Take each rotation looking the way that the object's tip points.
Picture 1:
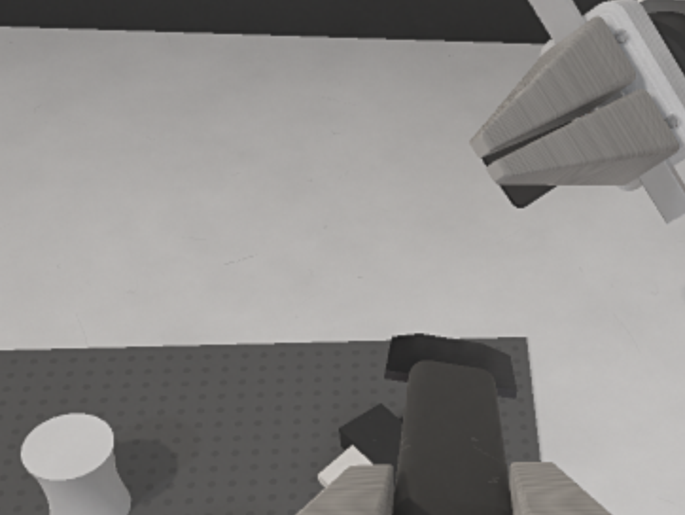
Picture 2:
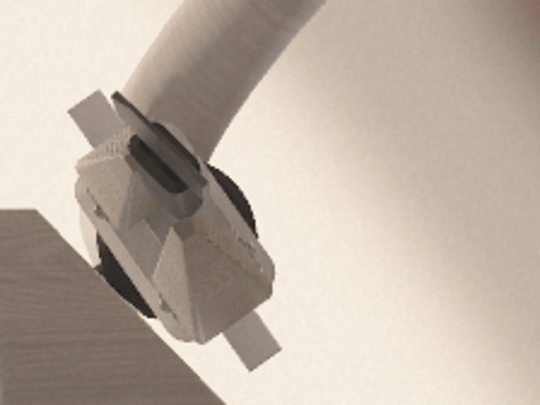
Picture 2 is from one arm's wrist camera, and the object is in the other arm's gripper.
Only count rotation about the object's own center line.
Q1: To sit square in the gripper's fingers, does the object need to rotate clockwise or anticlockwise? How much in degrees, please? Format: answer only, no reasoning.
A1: Anticlockwise, 9.7°
